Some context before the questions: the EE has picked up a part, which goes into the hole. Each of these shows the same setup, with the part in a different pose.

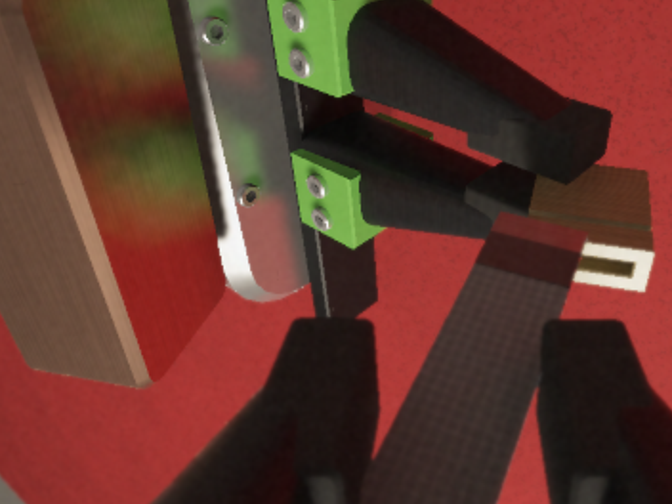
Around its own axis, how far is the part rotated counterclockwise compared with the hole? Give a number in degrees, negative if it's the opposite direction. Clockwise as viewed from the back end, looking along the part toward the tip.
0

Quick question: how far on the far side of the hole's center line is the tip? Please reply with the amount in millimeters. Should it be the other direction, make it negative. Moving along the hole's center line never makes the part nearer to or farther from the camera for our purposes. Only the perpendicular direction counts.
-7

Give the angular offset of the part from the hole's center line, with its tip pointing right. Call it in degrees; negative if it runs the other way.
9

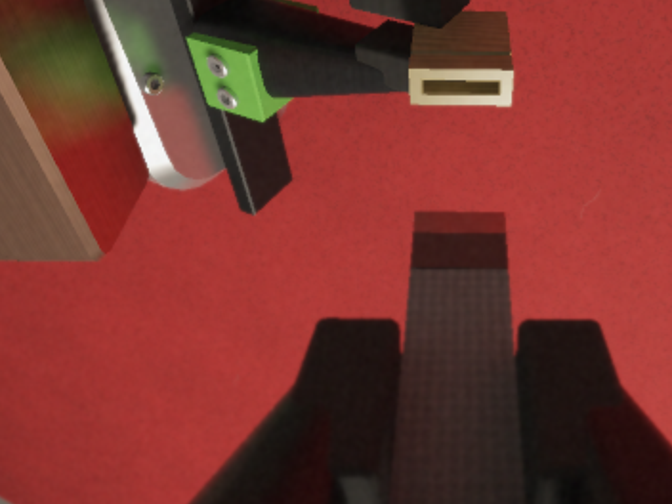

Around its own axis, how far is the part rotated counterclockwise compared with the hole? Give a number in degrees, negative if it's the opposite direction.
0

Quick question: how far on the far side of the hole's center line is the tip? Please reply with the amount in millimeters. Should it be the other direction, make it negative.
0

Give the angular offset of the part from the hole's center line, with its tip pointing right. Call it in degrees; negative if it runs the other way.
0

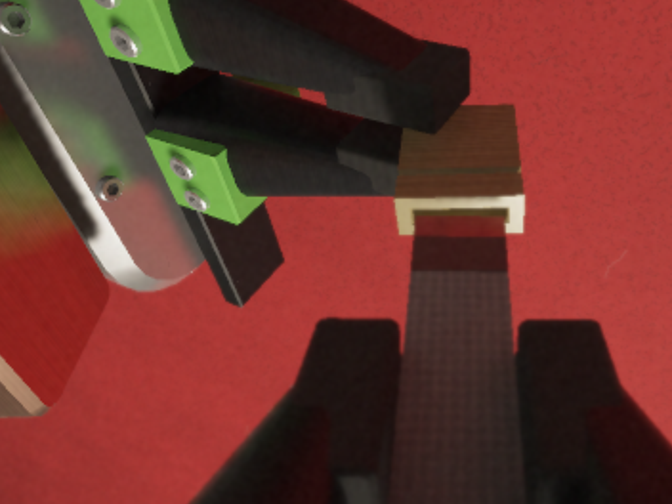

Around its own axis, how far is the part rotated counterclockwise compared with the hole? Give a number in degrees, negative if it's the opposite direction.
-2

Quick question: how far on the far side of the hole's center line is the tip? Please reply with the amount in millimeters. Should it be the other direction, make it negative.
-2

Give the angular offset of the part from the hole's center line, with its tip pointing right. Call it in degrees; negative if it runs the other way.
0

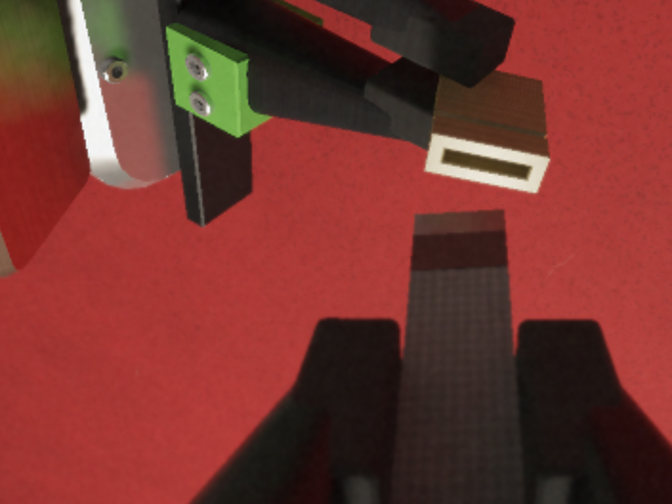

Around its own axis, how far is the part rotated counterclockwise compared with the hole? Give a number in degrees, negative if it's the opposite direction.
17

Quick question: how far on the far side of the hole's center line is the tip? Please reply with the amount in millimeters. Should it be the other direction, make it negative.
-1

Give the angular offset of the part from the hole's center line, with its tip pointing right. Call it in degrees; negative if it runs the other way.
-3

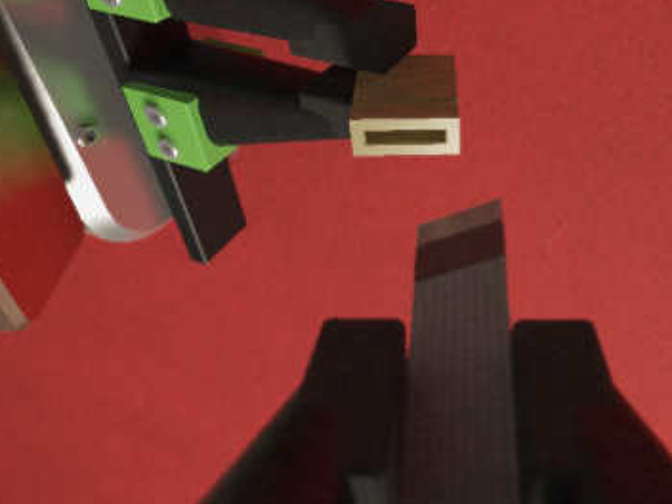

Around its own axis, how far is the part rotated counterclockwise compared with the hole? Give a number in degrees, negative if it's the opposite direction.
25

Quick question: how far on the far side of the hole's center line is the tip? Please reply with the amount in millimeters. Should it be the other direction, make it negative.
-3

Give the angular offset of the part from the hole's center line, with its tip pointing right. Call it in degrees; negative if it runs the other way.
3
